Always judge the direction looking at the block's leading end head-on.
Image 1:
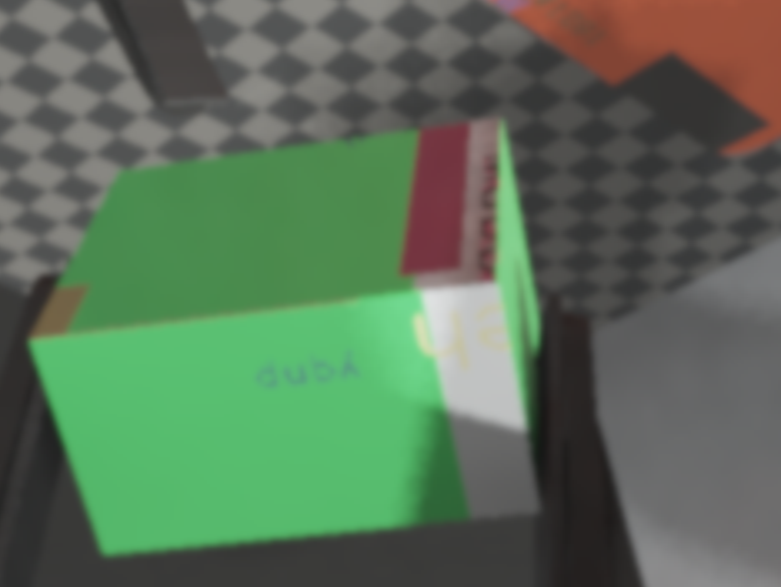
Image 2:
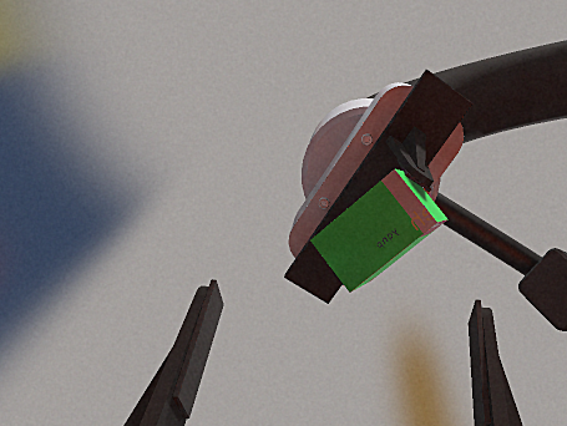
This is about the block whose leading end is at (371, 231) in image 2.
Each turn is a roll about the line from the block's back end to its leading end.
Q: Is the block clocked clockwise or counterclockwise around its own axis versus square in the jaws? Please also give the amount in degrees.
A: 14° clockwise
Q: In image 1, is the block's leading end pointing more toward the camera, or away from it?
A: Away
